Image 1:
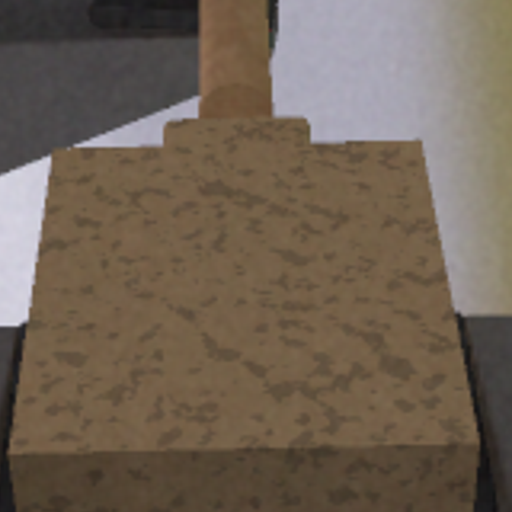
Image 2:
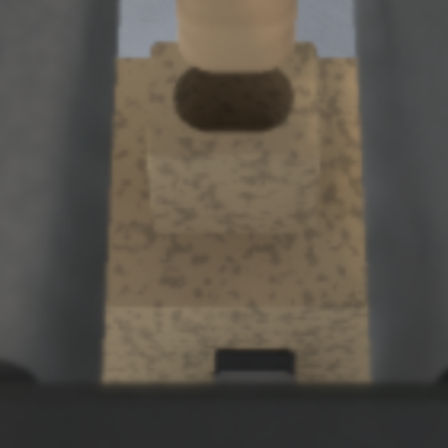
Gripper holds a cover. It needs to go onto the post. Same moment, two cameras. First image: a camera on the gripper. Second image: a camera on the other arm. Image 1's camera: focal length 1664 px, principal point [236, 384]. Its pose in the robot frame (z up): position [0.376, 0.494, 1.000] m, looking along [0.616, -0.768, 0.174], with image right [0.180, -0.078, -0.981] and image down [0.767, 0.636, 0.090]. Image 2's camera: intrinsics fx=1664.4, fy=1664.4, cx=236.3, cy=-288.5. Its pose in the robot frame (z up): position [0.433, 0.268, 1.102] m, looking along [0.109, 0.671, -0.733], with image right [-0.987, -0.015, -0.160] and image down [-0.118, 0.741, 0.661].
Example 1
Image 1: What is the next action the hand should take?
It's lined up and straight, so slide it straight on.

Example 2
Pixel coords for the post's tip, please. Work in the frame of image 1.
[236, 135]

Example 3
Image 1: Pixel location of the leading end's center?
[238, 197]

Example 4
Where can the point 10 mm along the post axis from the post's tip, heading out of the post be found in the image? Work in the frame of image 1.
[238, 201]

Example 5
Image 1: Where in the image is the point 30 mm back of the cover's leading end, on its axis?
[243, 451]

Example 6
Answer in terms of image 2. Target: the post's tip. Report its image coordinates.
[236, 38]

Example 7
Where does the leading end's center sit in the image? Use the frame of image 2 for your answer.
[233, 96]

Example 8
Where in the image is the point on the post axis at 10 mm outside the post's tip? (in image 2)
[236, 101]

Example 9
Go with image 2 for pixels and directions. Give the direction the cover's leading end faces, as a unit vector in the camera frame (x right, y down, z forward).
[0.00, -0.68, -0.74]

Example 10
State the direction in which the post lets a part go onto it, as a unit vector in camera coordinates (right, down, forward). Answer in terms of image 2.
[0.00, -0.68, -0.74]

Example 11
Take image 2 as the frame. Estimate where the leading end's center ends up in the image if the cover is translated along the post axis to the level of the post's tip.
[233, 38]

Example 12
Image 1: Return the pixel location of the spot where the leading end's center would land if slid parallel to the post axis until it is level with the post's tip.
[236, 137]

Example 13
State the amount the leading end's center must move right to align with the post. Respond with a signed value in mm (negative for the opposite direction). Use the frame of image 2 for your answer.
0.2

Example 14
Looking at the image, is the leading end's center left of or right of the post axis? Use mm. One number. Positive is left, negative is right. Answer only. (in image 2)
0.2
